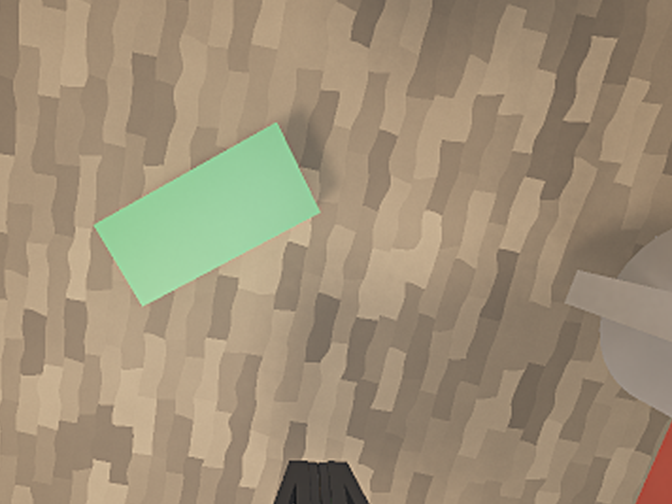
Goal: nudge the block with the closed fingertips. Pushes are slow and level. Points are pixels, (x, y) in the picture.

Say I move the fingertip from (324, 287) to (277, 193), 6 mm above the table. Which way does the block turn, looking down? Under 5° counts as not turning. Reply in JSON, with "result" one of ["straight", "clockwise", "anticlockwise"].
{"result": "anticlockwise"}
